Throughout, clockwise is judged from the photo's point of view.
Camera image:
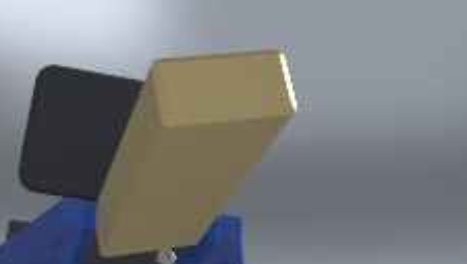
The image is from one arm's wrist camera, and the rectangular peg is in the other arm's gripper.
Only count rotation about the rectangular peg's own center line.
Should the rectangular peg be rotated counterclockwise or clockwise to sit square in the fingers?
clockwise
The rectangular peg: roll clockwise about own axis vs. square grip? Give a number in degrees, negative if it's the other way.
-14
